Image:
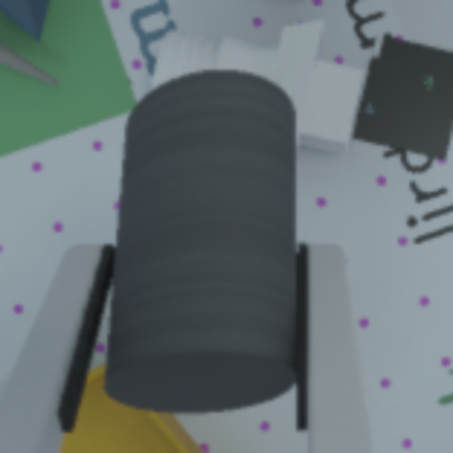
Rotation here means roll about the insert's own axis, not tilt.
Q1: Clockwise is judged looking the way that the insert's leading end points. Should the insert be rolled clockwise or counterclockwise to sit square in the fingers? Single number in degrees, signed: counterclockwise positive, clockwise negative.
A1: 24

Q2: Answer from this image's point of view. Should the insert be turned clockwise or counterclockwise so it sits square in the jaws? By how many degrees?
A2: Counterclockwise, 24°

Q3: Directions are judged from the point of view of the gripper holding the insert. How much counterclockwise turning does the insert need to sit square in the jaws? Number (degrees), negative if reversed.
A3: 24

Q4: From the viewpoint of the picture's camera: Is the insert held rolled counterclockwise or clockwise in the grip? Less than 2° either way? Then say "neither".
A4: Clockwise
